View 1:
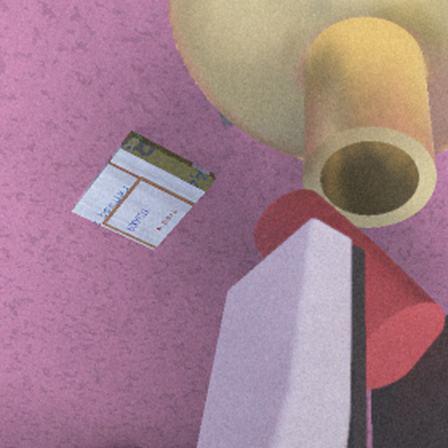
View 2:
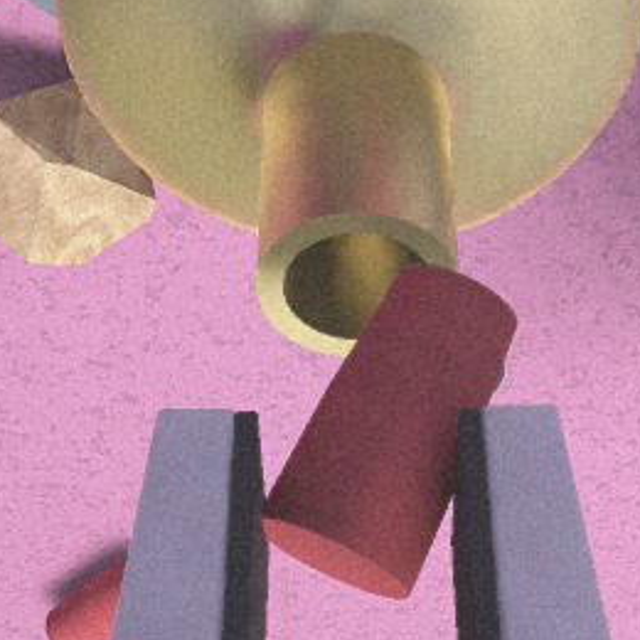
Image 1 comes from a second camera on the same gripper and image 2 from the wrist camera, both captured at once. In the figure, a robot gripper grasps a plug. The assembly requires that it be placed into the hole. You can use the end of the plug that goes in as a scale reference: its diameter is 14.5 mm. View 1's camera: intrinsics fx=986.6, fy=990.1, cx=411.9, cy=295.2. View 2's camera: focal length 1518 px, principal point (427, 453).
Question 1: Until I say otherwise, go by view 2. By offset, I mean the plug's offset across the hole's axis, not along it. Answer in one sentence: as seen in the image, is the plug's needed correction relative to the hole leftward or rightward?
Its needed correction is leftward.
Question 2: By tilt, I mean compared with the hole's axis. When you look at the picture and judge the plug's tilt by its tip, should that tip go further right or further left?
The tip should go further left.
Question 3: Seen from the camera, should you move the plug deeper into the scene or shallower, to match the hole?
Deeper
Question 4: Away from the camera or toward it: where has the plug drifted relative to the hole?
Toward it
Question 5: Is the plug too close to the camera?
Yes.
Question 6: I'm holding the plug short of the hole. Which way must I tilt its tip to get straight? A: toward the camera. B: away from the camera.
B
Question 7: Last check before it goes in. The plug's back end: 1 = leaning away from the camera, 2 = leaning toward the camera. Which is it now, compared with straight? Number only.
1
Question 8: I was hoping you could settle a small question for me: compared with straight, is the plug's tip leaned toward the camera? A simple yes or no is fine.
Yes
